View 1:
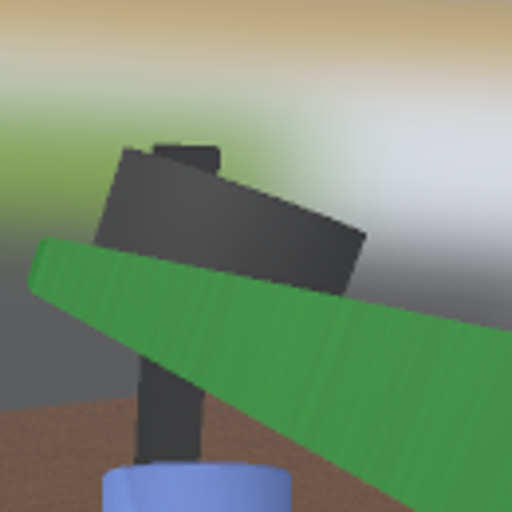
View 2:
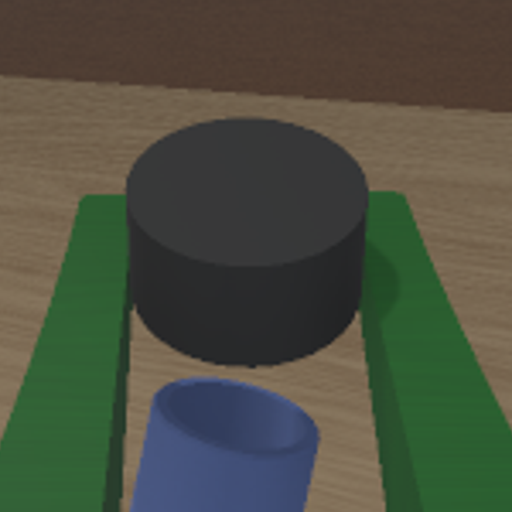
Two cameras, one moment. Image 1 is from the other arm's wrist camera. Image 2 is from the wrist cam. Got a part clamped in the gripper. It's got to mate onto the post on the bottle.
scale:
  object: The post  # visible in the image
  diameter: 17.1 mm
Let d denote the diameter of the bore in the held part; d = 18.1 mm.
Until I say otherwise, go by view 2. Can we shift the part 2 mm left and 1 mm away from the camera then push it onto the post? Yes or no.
No. That move goes the wrong way. Swing the part's back end 8 degrees right and 24 degrees away from the camera, pivoting on its leading end. Shift the part 2 mm right and 1 mm away from the camera. Then slide it straight on.
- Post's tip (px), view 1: [197, 473]
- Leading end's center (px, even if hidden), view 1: [199, 322]
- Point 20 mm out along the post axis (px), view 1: [197, 255]
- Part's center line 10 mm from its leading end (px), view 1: [237, 213]
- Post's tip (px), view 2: [236, 414]
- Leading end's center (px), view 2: [245, 284]
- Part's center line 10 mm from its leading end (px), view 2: [246, 202]
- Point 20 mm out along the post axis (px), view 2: [277, 221]
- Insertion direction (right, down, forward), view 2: [-0.20, 0.98, 0.09]
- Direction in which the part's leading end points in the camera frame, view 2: [0.01, 0.88, 0.48]
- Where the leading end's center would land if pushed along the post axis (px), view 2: [218, 413]
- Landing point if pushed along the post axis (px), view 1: [199, 470]

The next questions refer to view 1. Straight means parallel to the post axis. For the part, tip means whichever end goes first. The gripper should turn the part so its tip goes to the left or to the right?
So the tip goes to the right.

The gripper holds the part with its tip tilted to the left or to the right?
The tip is tilted to the left.
